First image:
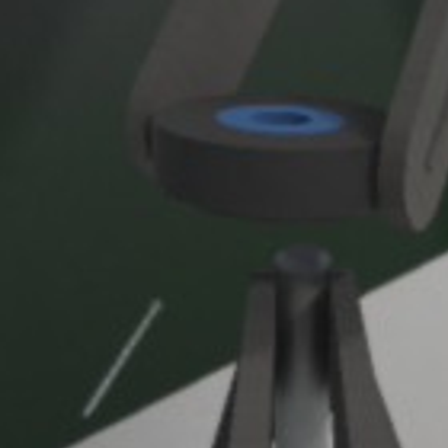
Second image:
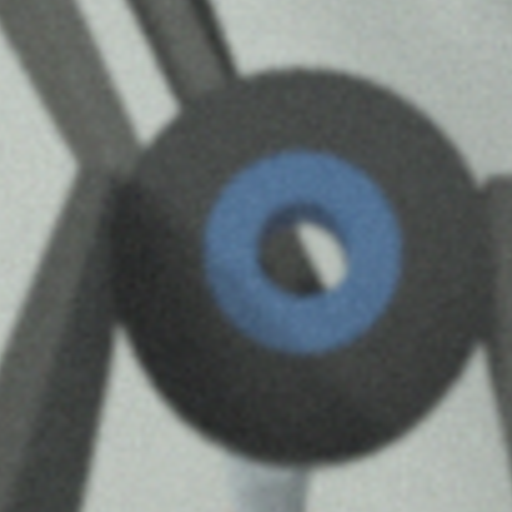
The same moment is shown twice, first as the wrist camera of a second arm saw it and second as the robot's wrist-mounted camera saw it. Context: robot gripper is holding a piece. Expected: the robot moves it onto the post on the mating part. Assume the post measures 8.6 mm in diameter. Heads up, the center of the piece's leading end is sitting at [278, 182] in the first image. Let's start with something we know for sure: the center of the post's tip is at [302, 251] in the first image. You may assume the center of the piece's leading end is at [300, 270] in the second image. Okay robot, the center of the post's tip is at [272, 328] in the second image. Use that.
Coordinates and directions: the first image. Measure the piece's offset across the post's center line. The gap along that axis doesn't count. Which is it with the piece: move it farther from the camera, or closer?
Move it farther from the camera, 1.3 mm.
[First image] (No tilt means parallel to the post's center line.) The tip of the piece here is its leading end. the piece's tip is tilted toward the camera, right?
yes
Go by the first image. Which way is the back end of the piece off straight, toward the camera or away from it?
Away from the camera, by 4.0°.
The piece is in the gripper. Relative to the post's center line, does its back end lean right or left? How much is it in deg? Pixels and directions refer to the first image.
right, 2.5°
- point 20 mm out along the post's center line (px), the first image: [303, 125]
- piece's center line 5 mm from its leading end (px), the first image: [279, 149]
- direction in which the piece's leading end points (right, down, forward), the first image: [-0.04, 0.99, 0.15]
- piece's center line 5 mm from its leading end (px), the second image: [301, 259]
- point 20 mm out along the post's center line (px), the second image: [274, 273]
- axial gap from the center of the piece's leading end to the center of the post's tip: 11.7 mm
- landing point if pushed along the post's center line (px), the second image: [297, 302]
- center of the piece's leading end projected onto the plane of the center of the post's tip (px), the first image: [278, 255]
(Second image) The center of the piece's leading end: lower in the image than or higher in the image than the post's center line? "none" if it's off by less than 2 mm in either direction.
higher
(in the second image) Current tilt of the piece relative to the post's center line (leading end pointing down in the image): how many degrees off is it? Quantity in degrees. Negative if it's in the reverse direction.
-4.7
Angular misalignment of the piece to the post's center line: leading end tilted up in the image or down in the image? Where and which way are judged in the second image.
up
